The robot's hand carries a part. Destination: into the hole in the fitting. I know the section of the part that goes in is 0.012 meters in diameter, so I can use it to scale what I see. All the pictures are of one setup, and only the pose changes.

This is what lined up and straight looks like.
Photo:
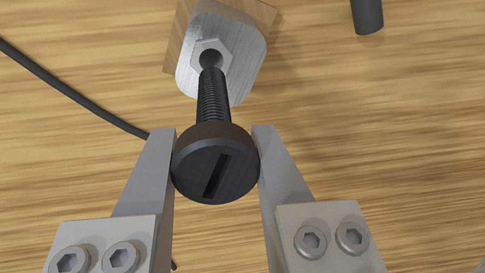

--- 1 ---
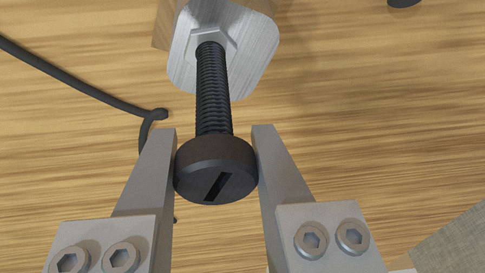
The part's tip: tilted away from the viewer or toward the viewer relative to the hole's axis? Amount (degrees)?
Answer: 0°

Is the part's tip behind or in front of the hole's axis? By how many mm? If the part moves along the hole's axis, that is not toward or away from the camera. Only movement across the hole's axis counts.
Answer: in front, 0.2 mm
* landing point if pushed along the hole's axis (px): [211, 54]

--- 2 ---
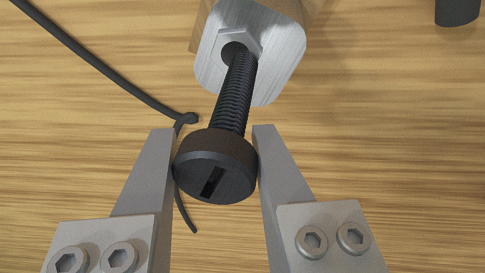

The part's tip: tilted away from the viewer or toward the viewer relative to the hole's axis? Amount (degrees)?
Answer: toward, 1°

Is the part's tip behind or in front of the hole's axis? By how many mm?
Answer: behind, 1.9 mm
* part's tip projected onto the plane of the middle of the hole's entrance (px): [245, 61]

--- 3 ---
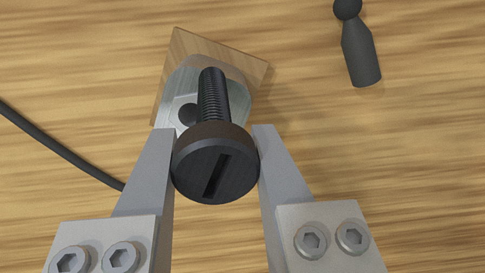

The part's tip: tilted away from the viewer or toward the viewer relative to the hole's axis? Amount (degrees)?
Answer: toward, 9°

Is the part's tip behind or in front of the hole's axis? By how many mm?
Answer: in front, 20.6 mm
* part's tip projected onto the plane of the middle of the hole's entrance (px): [212, 77]

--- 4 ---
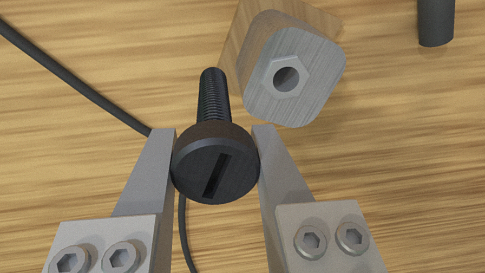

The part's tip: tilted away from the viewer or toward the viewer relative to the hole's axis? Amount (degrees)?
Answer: 0°

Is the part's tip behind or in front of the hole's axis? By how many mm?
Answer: in front, 13.1 mm
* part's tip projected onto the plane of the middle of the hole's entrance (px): [213, 78]

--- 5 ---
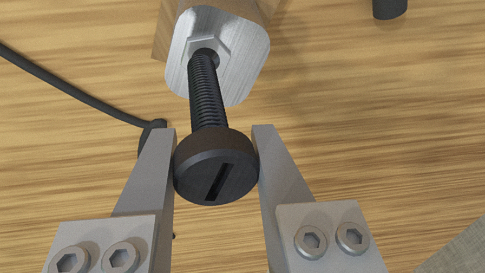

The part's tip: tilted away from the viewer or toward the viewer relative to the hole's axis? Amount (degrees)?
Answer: away, 3°

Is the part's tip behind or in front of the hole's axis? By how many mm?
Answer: in front, 0.3 mm
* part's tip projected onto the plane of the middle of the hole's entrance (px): [201, 60]

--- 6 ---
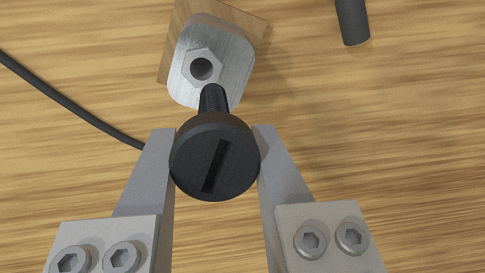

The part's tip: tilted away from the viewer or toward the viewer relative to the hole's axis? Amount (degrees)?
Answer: away, 7°

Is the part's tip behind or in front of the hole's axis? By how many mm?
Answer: behind, 3.2 mm
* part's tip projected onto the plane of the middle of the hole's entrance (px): [212, 75]

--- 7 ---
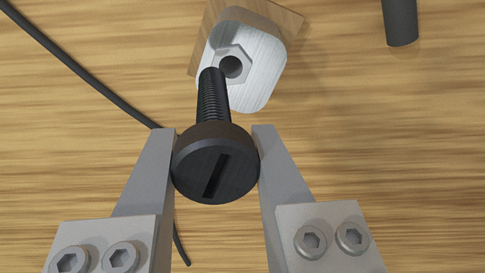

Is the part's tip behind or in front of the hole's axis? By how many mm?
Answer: in front, 1.4 mm
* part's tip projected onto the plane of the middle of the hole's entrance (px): [217, 61]
